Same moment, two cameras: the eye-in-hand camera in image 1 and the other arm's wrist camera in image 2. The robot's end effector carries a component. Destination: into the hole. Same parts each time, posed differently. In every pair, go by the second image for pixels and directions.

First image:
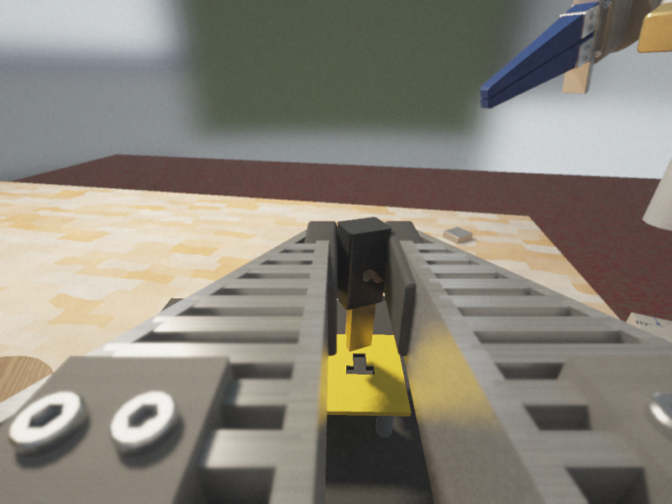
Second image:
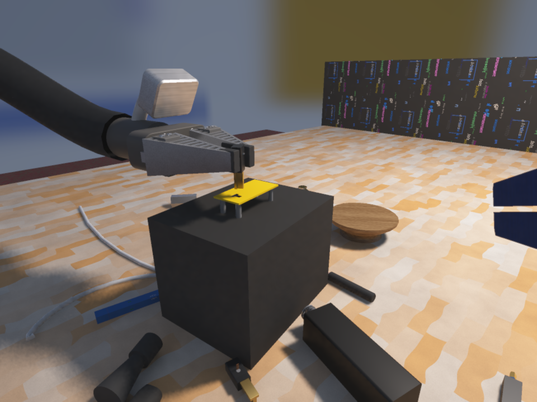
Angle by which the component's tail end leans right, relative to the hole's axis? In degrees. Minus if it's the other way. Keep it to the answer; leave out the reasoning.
0
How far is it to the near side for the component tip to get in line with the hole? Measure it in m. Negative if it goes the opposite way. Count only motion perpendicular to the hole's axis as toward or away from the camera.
0.0001
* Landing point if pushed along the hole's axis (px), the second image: (239, 195)
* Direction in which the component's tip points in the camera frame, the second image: [0.01, 0.91, 0.40]

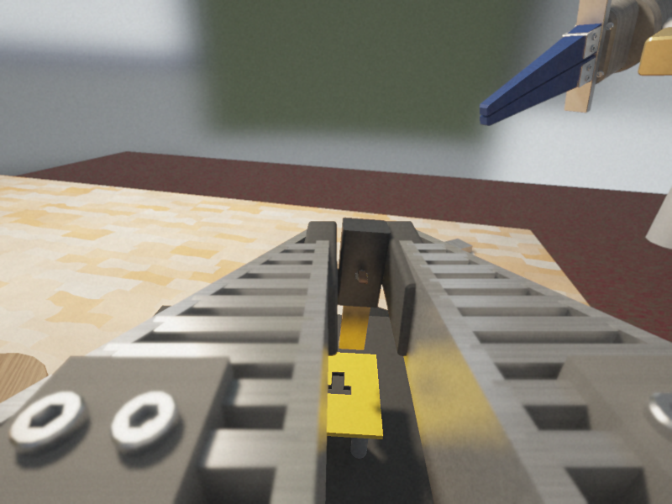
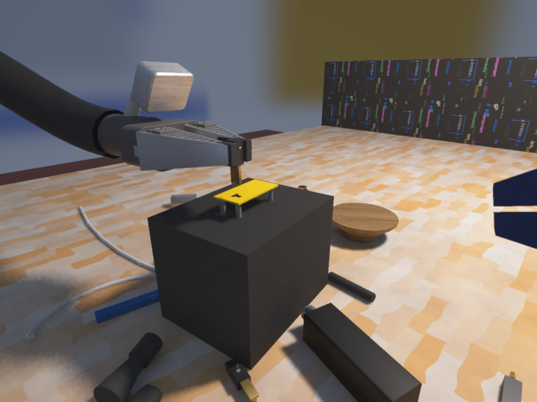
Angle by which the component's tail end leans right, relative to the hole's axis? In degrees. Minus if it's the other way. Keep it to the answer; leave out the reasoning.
-1
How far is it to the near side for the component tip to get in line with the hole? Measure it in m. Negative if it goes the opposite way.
-0.0050
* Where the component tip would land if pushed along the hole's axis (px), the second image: (237, 197)
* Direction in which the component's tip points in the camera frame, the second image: [0.02, 0.91, 0.41]

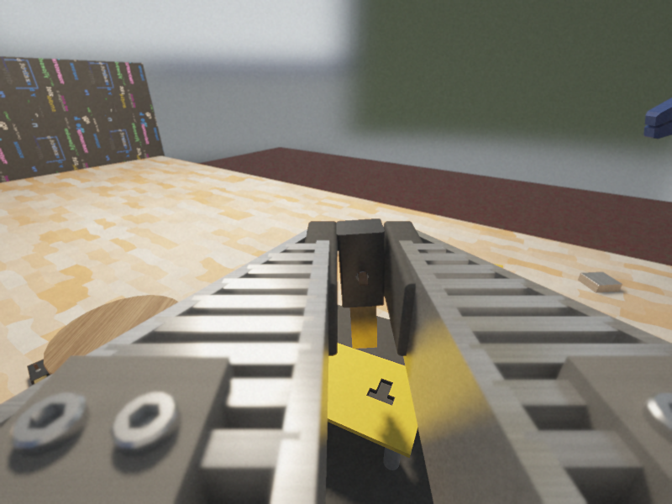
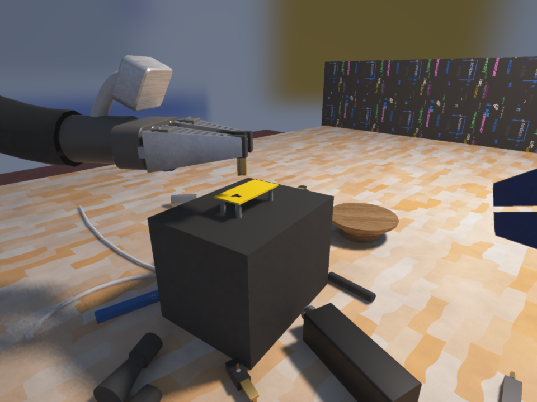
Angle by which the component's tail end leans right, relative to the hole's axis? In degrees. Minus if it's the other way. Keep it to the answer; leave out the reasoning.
0
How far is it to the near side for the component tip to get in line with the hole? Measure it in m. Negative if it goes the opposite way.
0.0054
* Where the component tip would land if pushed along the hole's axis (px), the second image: (243, 193)
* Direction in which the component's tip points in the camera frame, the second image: [0.01, 0.95, 0.30]

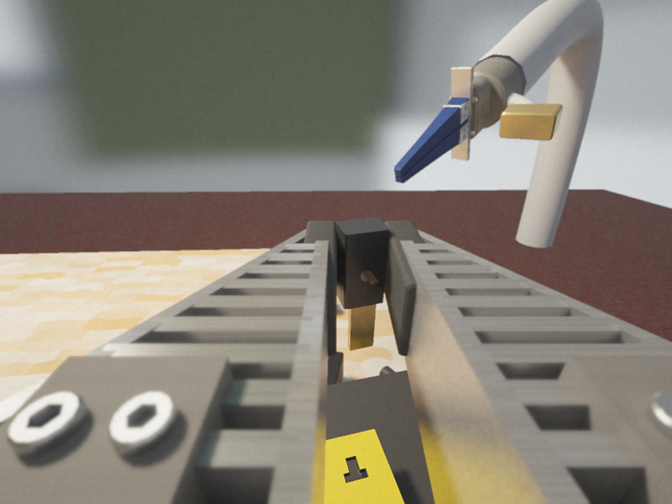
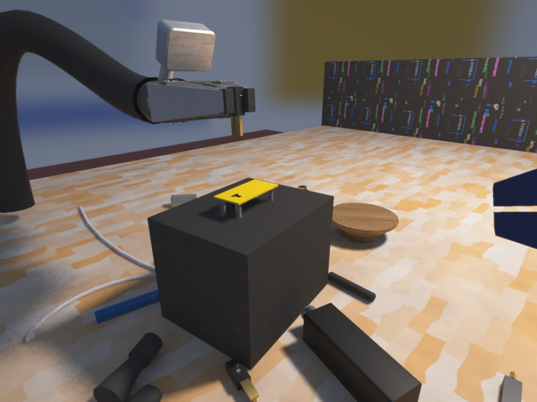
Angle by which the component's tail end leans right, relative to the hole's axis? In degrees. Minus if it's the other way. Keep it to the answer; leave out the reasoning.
-1
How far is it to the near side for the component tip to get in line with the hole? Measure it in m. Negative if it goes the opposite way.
-0.0033
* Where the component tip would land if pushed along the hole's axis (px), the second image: (240, 197)
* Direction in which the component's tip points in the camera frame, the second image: [0.03, 0.95, 0.32]

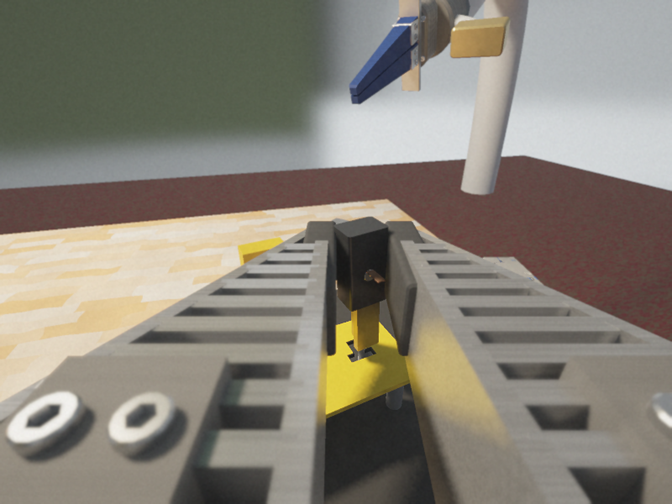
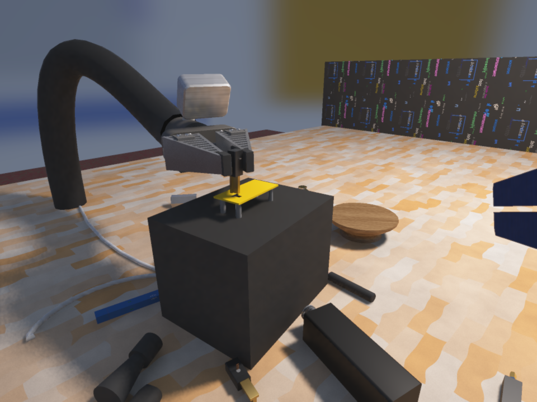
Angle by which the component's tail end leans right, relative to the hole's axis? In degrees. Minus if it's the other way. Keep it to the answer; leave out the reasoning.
2
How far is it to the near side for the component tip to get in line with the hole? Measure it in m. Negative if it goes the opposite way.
-0.0008
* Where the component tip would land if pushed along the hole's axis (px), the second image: (235, 196)
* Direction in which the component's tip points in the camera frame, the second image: [-0.02, 0.94, 0.33]
